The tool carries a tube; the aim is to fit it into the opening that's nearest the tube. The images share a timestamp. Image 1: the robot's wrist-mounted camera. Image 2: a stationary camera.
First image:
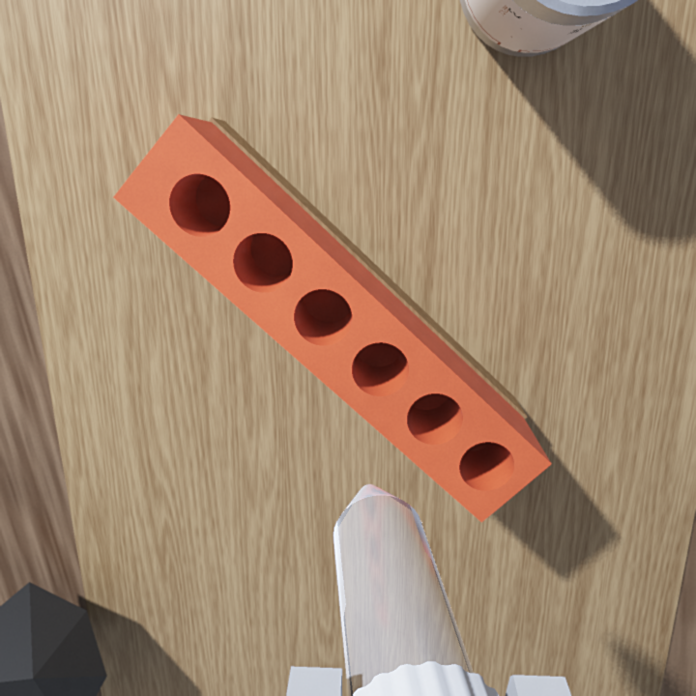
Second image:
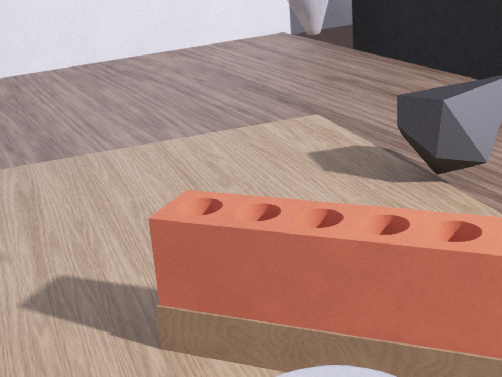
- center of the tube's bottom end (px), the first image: (369, 493)
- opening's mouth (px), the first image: (380, 369)
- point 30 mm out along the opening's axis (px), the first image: (382, 403)
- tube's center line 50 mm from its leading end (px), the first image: (405, 661)
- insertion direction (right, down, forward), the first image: [0.03, -0.30, 0.95]
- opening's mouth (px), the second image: (318, 218)
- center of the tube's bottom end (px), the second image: (313, 33)
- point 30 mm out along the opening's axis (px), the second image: (315, 147)
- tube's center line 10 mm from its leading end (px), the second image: (310, 7)
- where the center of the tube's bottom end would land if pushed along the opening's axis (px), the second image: (322, 212)
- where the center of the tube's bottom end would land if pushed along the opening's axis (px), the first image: (369, 381)
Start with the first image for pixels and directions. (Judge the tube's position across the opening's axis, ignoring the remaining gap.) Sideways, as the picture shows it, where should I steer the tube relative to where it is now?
Further right
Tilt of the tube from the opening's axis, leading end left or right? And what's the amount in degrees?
left, 6°
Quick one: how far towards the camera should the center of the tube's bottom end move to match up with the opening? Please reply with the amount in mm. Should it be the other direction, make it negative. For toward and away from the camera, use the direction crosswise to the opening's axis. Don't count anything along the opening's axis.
+4
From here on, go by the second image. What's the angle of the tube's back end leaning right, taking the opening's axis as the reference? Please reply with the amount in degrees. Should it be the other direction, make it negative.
-5
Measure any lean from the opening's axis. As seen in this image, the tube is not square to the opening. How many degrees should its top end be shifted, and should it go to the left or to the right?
5 degrees, to the right
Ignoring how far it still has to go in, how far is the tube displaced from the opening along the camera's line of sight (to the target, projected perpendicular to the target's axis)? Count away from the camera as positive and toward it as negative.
+6 mm
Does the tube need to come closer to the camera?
Yes.
